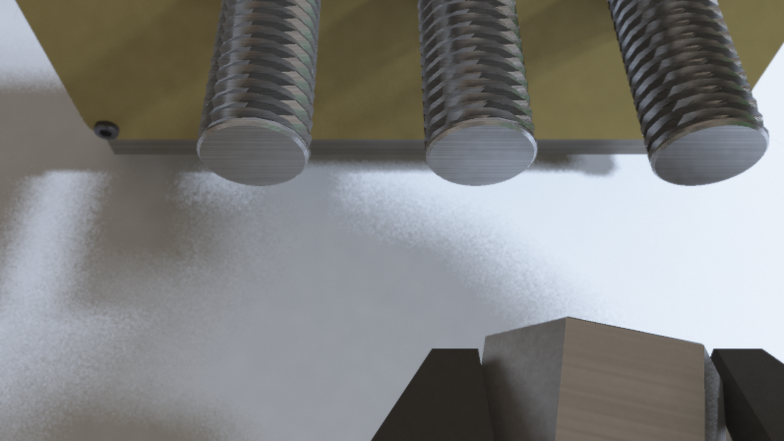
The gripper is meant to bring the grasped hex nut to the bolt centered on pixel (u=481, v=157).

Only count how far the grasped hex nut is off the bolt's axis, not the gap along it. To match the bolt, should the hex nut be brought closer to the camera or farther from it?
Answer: Closer
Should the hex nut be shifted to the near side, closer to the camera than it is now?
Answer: Yes
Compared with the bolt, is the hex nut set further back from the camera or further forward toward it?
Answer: Further back
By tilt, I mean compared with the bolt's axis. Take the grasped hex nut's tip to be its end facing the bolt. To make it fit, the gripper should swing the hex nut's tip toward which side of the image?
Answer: Left
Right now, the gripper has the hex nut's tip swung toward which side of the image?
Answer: Right
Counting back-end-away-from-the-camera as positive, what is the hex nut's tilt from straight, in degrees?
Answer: 2 degrees
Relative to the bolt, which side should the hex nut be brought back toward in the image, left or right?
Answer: Left
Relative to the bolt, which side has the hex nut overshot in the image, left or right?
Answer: Right
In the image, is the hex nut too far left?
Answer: No
